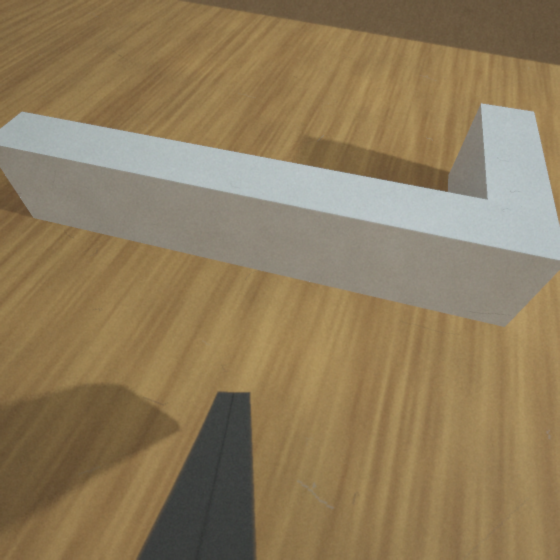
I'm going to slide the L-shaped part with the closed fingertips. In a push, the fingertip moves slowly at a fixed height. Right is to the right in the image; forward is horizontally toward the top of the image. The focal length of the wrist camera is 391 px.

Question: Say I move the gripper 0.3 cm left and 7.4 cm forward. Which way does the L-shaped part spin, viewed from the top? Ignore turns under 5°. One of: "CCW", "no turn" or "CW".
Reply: CW

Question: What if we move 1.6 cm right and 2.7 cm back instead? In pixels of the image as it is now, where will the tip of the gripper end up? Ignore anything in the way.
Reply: [308, 554]

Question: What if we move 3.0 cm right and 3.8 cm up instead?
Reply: [410, 332]

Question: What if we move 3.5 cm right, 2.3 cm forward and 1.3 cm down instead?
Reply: [360, 347]

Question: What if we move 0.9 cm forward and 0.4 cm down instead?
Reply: [238, 379]
